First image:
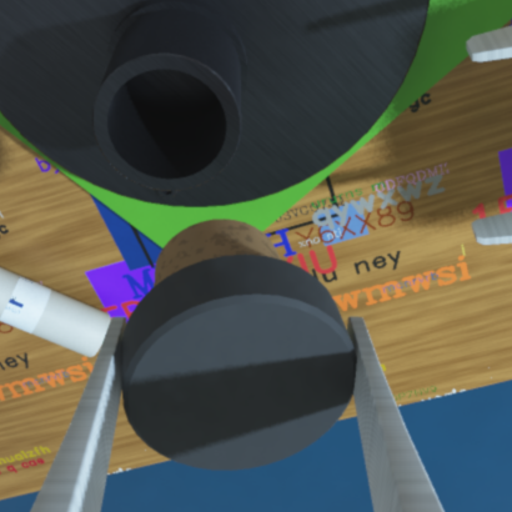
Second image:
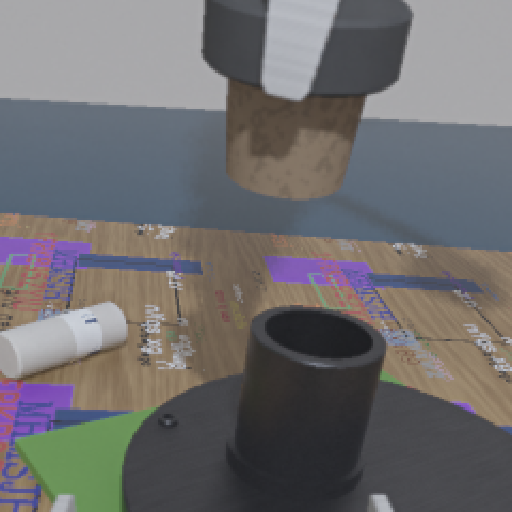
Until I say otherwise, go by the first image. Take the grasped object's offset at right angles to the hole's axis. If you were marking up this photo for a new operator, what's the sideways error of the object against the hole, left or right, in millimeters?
Right, 15 mm
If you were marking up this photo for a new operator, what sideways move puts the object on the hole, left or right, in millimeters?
Left, 15 mm
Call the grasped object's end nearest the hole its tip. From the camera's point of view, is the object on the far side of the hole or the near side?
The far side
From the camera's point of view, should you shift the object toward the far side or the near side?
The near side
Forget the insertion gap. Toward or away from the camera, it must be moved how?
Toward the camera
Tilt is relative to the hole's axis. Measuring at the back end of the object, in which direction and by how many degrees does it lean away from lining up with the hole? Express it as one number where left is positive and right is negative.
-8.0°
